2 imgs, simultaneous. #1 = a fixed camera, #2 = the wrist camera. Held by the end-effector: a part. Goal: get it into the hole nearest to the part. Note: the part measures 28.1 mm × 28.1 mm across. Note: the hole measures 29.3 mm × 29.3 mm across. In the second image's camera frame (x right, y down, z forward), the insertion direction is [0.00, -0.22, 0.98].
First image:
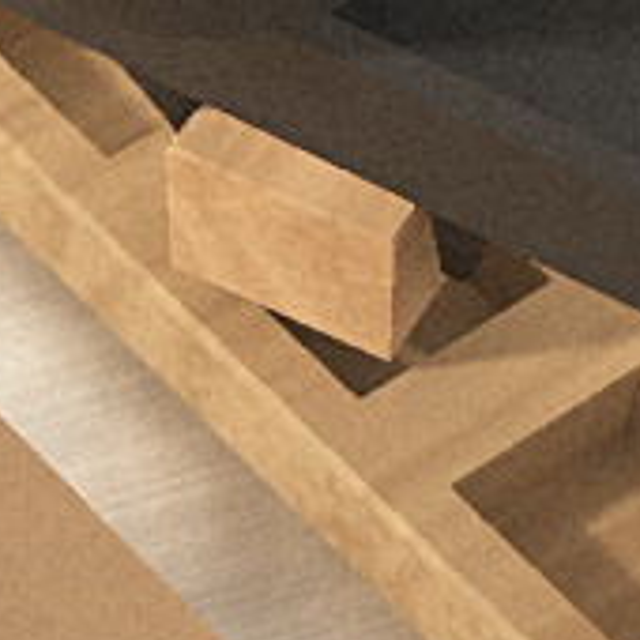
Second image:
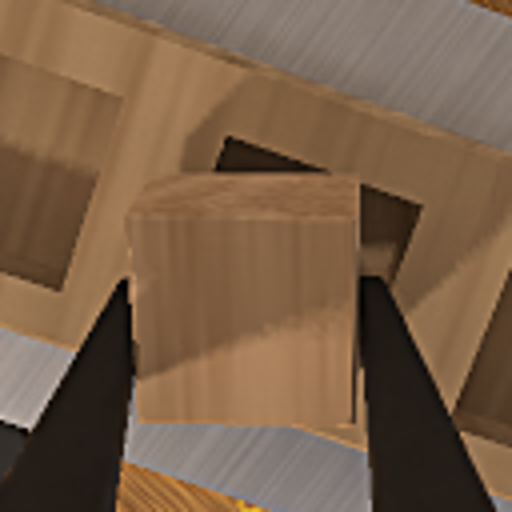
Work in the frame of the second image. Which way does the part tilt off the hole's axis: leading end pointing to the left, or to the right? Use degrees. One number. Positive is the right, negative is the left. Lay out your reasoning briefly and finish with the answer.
Leading end at (258, 270)
20 mm back along its center line: (244, 321)
If it were straight, that would be at (253, 304)
The difference has a component of 9.8 px to the left
At about 8.02 px/mm, that's 9.8 / 8.02 = 1.2 mm
Its tail end leans asin(1.2 / 20) = 3° that way, so its leading end points to the right
Answer: +3
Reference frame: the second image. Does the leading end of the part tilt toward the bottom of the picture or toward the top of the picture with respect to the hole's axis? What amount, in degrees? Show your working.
Leading end at (258, 270)
20 mm back along its center line: (244, 321)
If it were straight, that would be at (253, 304)
The difference has a component of 17.0 px toward the bottom of the picture
At about 7.78 px/mm, that's 17.0 / 7.78 = 2.2 mm
Its tail end leans asin(2.2 / 20) = 6° that way, so its leading end points toward the top of the picture
Answer: Up, 6 degrees
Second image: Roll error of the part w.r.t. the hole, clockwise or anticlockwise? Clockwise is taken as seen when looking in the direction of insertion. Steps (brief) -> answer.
Across its leading end, its midline runs from (163, 269) to (354, 271)
Matched to the hole, that would run from (168, 238) to (348, 302)
So it's rolled about 20° anticlockwise
Answer: Anticlockwise
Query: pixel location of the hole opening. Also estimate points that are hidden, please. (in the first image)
(371, 259)
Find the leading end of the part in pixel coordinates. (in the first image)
(340, 228)
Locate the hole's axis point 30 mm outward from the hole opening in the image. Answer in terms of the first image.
(406, 72)
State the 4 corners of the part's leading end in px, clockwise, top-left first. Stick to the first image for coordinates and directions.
(295, 102), (501, 190), (387, 358), (178, 266)
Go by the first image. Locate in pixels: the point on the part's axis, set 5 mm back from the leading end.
(340, 200)
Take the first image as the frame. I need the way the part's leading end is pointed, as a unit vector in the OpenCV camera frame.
[0.07, 0.48, 0.88]
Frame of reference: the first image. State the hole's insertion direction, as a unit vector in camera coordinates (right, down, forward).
[-0.04, 0.53, 0.85]
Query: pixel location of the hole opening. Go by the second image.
(290, 267)
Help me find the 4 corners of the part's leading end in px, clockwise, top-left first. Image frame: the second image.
(159, 176), (355, 177), (354, 360), (167, 357)
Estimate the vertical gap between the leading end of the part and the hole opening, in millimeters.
2.4 mm
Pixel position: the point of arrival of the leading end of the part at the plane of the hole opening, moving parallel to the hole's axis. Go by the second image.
(259, 266)
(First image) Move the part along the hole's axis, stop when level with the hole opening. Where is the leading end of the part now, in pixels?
(337, 242)
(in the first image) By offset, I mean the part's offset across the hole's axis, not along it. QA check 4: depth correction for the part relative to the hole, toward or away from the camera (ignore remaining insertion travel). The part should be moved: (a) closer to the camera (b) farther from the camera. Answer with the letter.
a
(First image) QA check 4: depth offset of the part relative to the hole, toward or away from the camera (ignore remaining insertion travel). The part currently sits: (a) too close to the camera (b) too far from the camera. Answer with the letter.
b
